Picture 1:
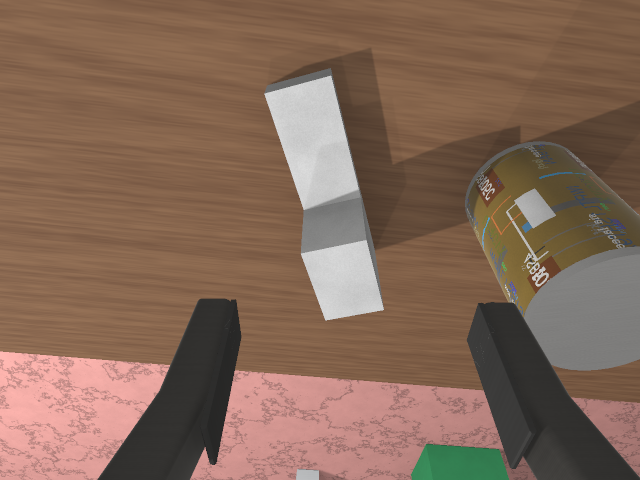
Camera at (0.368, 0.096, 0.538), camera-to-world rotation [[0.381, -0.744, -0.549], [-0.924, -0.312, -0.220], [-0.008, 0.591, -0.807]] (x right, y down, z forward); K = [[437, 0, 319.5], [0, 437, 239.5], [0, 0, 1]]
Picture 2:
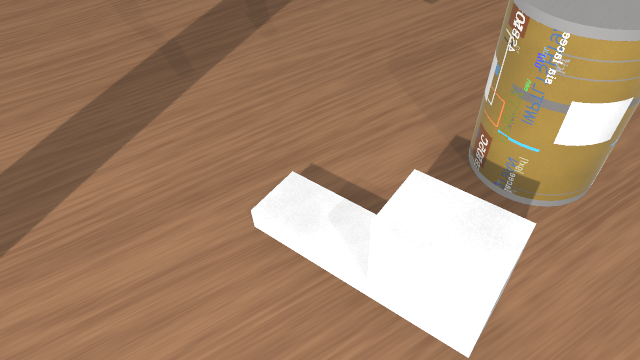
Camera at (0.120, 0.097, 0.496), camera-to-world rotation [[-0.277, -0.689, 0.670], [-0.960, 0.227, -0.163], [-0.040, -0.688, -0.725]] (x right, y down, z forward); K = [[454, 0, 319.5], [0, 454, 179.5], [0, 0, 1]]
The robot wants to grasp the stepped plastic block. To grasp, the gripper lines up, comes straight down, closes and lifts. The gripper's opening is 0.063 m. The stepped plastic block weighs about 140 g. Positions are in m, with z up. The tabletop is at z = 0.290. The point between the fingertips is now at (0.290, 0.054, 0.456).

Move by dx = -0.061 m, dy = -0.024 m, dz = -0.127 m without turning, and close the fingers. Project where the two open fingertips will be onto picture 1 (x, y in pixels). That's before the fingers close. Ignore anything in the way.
(282, 238) and (389, 239)

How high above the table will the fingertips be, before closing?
0.039 m

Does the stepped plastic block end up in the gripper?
Yes

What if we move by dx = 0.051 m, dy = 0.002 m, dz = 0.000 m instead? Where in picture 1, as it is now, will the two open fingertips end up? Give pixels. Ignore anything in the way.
(298, 153) and (605, 157)
